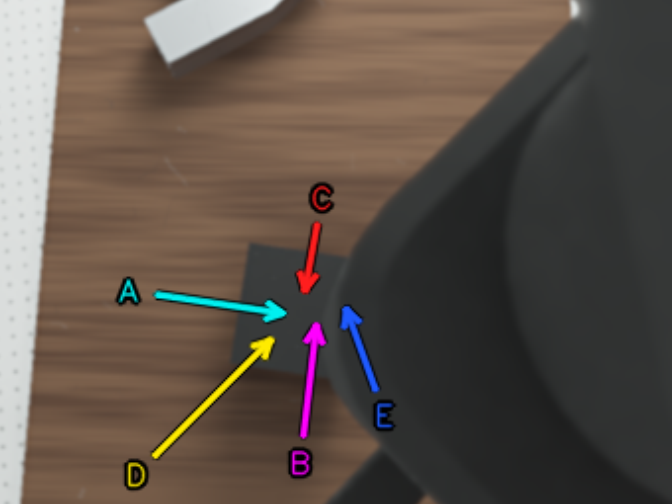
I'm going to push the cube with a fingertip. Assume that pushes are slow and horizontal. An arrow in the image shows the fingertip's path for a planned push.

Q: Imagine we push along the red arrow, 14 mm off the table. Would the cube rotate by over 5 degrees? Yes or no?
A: No
